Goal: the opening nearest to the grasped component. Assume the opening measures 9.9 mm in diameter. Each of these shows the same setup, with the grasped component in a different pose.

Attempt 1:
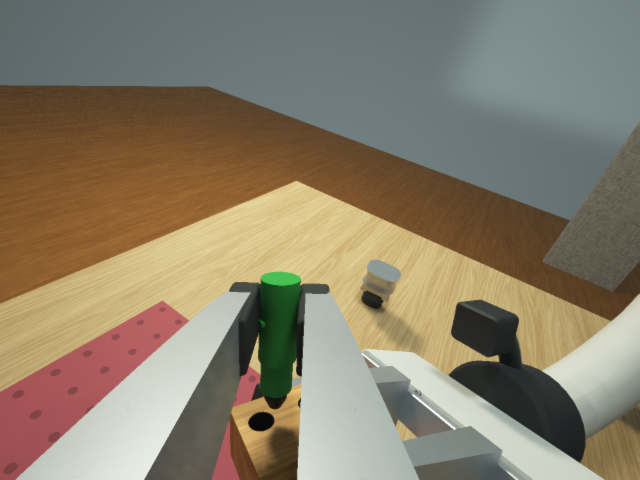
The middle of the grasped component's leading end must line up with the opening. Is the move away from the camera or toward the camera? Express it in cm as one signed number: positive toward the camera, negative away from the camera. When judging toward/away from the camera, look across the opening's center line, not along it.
-0.09
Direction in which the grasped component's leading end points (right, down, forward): [-0.06, 0.98, 0.20]

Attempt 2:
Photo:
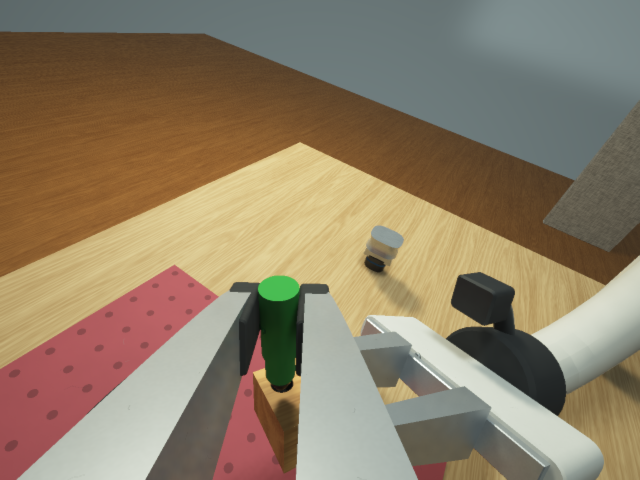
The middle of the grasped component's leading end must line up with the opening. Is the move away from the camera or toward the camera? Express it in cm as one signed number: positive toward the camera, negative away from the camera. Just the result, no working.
-0.71
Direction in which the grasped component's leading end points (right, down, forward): [-0.04, 0.88, 0.48]
